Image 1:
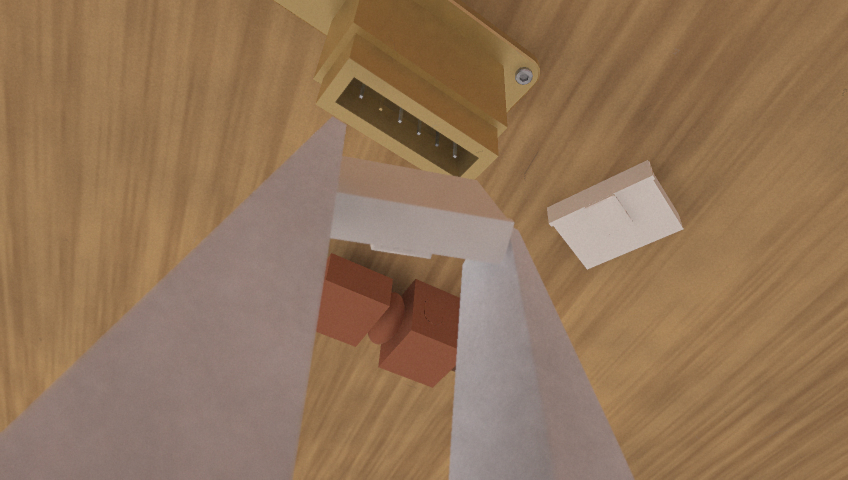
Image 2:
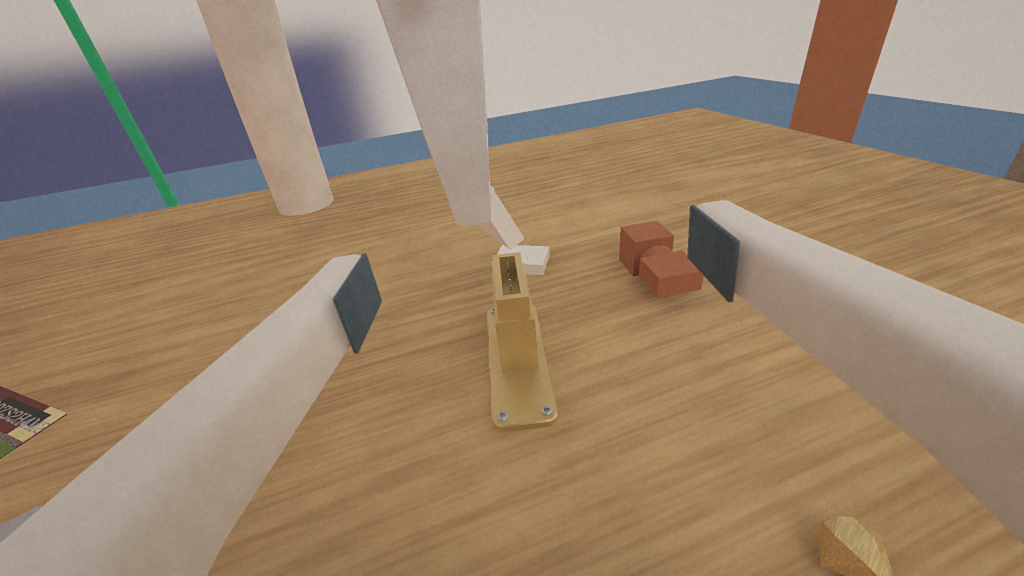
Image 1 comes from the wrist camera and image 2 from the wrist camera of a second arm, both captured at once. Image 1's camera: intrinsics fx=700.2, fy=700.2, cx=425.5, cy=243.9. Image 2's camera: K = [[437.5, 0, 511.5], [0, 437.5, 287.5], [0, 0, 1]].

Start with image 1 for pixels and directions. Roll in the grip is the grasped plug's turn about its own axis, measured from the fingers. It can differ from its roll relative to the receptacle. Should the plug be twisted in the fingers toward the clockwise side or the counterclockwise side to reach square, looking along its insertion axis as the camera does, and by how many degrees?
the clockwise side, 22 degrees
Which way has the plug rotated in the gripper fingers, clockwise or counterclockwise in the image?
Counterclockwise
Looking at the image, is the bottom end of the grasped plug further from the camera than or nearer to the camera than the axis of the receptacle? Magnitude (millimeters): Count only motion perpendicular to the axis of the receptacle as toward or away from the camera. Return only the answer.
Nearer, 3.6 mm
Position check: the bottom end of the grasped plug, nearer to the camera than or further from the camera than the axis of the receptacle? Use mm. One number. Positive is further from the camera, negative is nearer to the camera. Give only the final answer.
-3.6
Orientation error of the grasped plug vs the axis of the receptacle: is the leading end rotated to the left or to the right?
Left
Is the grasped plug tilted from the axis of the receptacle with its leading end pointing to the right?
No
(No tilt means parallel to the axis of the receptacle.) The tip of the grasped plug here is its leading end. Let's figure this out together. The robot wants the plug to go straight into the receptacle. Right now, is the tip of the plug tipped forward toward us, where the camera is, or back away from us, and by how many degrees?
Back away from us, 23 degrees.
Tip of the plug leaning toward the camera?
No
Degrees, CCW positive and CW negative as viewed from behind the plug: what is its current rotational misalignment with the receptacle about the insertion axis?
22°
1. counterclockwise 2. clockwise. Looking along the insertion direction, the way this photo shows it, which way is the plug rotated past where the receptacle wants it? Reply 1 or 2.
1
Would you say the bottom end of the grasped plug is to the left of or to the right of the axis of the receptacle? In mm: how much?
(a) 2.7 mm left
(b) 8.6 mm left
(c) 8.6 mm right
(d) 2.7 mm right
a
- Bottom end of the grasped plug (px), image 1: (391,182)
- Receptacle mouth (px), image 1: (409,130)
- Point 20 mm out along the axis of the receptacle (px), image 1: (403,178)
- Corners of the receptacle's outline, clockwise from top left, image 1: (354,77), (479,158), (458,179), (335,102)
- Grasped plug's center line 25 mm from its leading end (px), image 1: (404,218)
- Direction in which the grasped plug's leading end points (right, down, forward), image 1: [-0.15, -0.36, 0.92]
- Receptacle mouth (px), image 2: (509,274)
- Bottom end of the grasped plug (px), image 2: (501,233)
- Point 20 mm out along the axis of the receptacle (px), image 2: (505,241)
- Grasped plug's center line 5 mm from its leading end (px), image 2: (495,225)
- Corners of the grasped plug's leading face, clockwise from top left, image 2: (480,228), (492,218), (524,238), (510,250)
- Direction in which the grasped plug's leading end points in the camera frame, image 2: [0.49, 0.68, 0.55]
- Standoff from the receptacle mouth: 26.8 mm
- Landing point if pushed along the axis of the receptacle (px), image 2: (506,278)
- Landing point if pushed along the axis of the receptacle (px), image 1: (399,117)
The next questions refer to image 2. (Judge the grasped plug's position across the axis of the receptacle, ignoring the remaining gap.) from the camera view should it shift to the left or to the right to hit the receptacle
to the right
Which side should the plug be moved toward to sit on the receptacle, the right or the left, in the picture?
right
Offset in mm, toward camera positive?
4.2 mm
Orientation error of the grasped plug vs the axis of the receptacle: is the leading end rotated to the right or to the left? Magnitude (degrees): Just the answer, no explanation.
Right, 24 deg
